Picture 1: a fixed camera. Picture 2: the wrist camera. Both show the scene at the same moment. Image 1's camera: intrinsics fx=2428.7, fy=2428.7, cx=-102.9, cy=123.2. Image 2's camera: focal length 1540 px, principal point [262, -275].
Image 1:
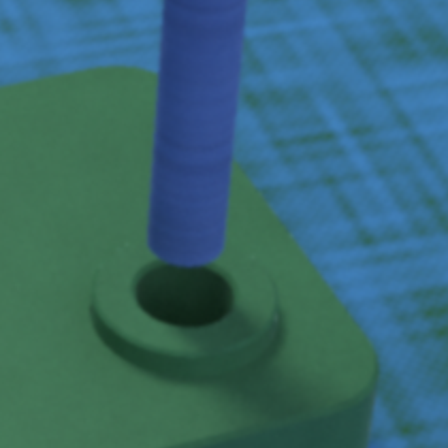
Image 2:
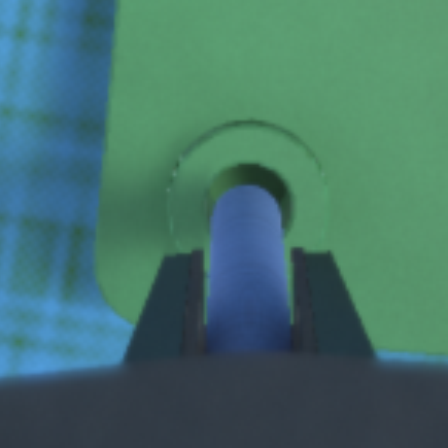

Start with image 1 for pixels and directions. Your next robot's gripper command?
It's lined up and straight, so push it straight in.
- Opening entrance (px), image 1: [184, 291]
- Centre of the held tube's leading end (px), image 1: [185, 241]
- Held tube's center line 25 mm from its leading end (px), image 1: [201, 48]
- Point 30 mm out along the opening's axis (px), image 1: [204, 65]
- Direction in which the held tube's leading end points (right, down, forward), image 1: [0.01, 0.80, 0.60]
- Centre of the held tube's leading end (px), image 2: [246, 219]
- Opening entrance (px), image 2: [248, 207]
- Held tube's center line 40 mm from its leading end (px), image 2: [249, 343]
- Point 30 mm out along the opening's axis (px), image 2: [250, 289]
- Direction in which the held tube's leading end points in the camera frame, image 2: [-0.02, 0.03, 1.00]
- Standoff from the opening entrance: 7.4 mm
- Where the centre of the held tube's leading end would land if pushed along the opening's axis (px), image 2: [246, 202]
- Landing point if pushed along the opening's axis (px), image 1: [180, 294]
